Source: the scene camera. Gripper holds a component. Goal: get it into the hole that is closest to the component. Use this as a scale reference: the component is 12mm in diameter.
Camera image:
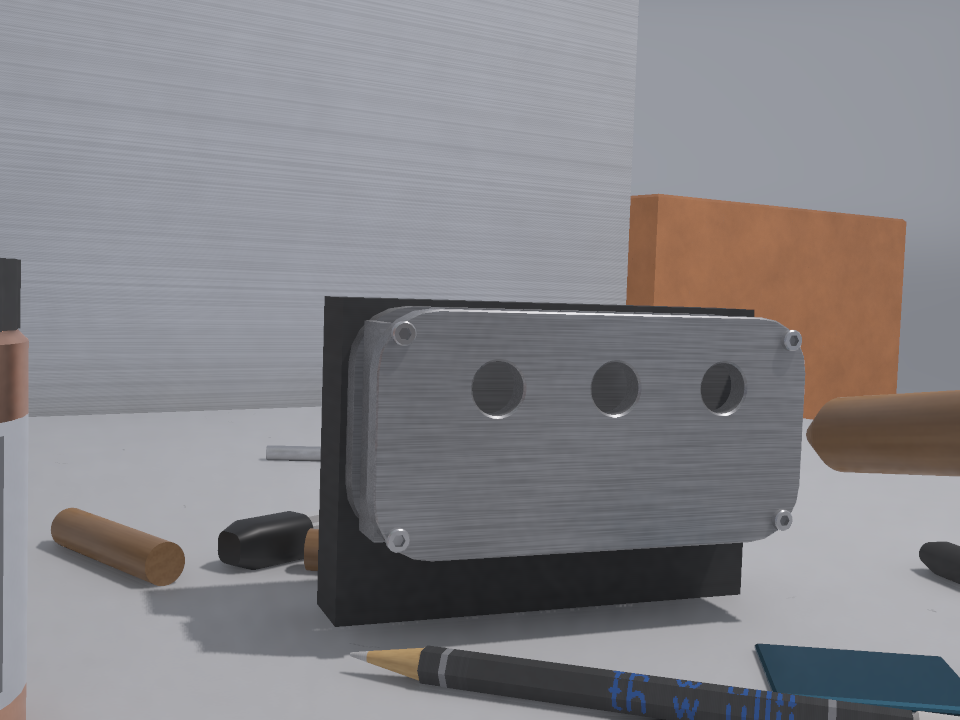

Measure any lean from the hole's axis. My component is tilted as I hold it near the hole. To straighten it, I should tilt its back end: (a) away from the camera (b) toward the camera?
a
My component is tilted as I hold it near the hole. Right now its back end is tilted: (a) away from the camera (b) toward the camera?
b
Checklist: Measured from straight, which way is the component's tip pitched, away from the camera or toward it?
The tip is pitched 2° away from the camera.
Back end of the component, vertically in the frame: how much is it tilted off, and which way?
8°, up
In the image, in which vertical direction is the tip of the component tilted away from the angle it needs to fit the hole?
Down
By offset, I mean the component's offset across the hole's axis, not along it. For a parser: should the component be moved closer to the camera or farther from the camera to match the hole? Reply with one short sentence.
It should be moved farther from the camera.
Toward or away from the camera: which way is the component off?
Toward the camera
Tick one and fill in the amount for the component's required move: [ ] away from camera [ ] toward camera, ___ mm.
Away from camera, 5.8 mm
